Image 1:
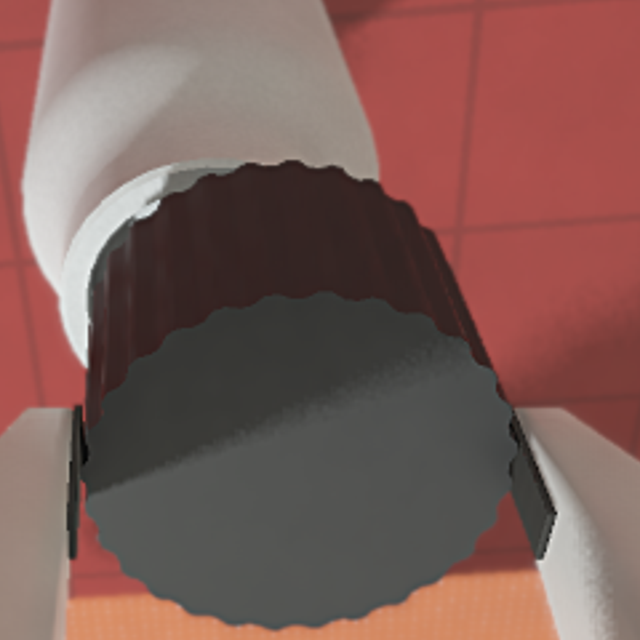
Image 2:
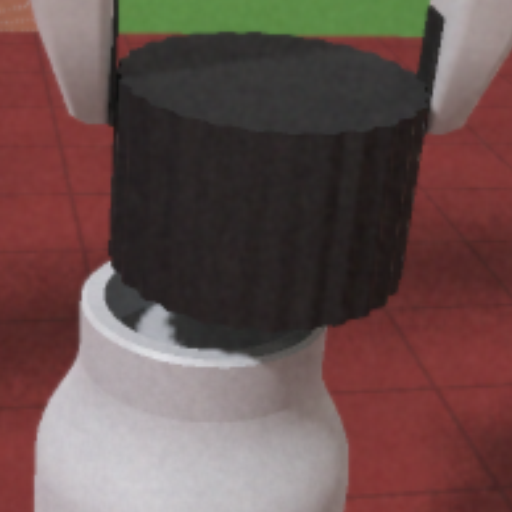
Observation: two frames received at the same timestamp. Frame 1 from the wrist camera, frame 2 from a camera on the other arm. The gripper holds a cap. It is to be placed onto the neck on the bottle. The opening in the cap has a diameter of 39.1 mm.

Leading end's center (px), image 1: (271, 331)
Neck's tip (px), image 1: (210, 302)
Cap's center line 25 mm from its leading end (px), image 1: (293, 460)
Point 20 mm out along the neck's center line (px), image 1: (219, 396)
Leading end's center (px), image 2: (254, 257)
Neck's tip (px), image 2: (205, 296)
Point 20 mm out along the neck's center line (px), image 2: (215, 175)
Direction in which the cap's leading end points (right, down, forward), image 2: [-0.07, 0.89, 0.44]
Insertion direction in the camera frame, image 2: [-0.07, 0.89, 0.44]
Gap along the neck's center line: 7 mm
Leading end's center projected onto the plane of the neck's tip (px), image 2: (250, 297)
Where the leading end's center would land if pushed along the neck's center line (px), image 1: (266, 302)
